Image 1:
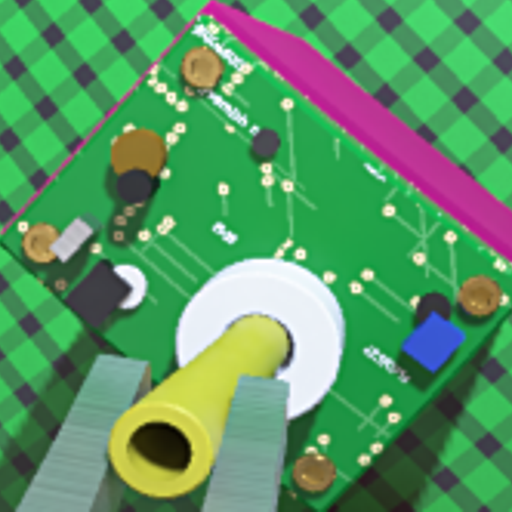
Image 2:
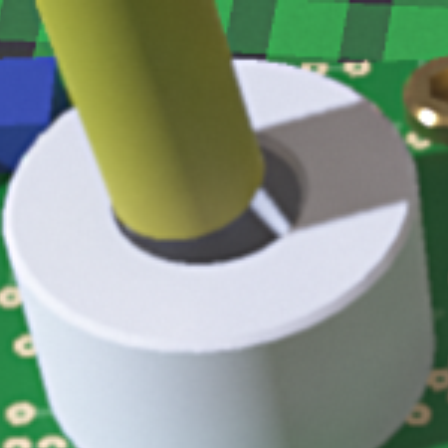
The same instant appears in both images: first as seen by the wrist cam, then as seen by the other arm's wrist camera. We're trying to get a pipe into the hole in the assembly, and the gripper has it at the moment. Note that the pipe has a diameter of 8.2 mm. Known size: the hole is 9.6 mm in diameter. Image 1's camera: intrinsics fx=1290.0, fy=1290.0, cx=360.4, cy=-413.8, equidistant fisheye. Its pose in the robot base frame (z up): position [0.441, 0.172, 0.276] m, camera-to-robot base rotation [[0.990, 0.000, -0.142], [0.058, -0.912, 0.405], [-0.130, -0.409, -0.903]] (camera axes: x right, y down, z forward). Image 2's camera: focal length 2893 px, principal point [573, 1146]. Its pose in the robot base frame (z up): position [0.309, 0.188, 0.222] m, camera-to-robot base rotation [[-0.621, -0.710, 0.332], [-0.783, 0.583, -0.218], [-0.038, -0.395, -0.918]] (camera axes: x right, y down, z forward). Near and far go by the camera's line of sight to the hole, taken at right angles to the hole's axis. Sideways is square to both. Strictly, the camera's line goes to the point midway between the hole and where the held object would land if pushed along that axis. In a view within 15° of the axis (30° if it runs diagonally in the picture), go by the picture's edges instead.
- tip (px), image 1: [256, 344]
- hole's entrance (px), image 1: [257, 349]
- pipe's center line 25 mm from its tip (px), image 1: [233, 371]
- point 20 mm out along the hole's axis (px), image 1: [236, 388]
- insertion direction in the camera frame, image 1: [0.04, 0.34, 0.94]
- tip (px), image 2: [186, 179]
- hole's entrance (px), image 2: [209, 194]
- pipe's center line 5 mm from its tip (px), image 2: [161, 106]
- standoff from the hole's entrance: 1.6 mm
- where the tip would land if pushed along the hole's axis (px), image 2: [191, 203]
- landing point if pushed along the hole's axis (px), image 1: [258, 342]

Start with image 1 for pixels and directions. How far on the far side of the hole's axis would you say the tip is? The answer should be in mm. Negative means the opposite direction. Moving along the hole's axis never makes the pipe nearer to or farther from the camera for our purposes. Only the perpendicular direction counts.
-1.1

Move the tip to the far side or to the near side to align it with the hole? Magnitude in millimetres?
1.1 mm to the far side

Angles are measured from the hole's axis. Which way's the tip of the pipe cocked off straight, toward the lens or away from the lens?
Away

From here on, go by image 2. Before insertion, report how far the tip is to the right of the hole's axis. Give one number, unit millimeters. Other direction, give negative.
-1.0

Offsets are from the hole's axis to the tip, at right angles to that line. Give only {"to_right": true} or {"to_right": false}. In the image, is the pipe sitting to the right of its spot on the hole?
{"to_right": false}
